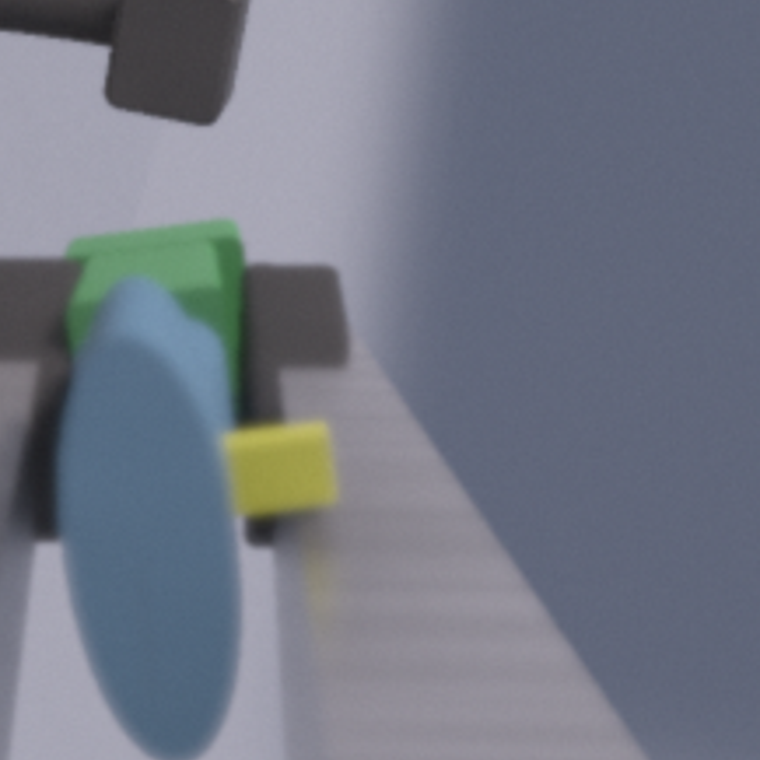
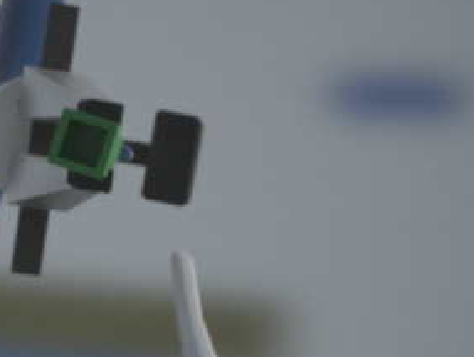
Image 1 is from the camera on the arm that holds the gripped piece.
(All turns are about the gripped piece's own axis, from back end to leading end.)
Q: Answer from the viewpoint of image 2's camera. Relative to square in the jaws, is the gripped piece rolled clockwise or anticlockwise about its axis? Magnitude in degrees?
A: 9° clockwise
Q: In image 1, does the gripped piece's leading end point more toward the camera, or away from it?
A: Away
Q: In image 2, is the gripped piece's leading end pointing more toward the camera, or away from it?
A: Toward
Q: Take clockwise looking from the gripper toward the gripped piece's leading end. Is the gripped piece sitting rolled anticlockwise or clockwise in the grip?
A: Anticlockwise
